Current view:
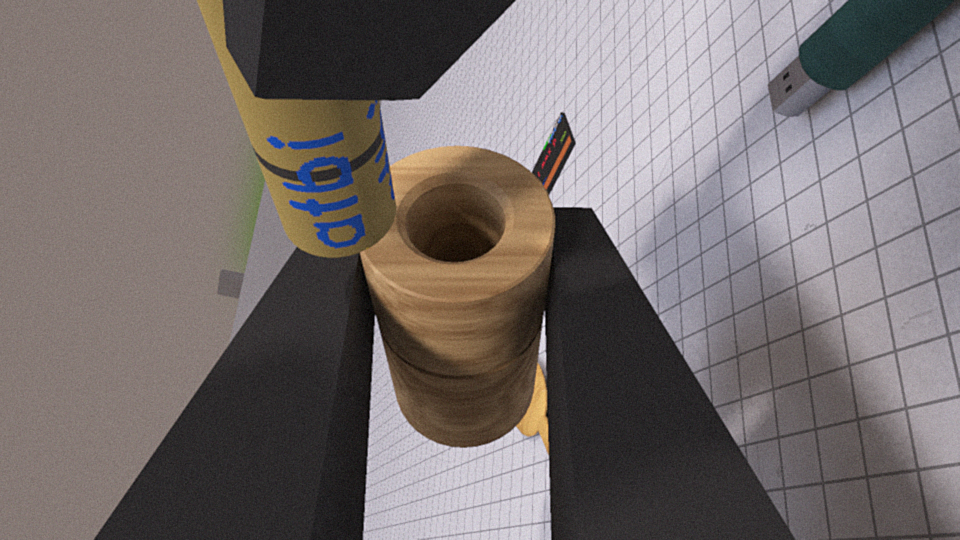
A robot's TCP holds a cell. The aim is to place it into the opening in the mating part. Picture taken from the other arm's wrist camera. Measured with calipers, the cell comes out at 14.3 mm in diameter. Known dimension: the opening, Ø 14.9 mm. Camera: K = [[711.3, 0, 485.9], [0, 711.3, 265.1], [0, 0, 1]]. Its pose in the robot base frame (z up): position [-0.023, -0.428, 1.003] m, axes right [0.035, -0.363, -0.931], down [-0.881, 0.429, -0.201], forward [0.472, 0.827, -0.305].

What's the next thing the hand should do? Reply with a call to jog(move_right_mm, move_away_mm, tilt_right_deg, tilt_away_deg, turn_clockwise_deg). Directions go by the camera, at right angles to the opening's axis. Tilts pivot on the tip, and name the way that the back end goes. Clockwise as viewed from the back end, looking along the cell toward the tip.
jog(15.3, 6.1, 0, 0, 0)

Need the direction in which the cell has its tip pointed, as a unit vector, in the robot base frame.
[-0.11, 0.92, -0.36]

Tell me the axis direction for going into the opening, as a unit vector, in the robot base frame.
[-0.11, 0.92, -0.36]

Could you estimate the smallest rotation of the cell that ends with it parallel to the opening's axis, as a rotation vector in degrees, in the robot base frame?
[0, 0, 0]
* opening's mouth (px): [455, 216]
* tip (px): [340, 213]
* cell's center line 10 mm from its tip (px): [325, 158]
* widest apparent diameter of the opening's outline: 101 px
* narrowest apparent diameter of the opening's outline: 79 px
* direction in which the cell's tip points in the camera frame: [0.00, 0.57, 0.82]
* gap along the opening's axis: 11.6 mm
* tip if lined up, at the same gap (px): [452, 161]
